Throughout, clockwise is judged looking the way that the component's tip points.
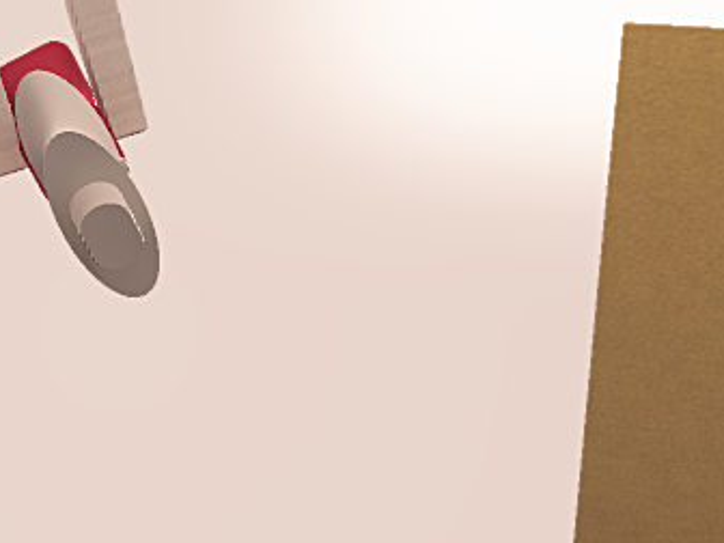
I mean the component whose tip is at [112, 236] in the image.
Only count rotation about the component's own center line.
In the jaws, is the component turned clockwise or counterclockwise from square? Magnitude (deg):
Clockwise, 12.9°
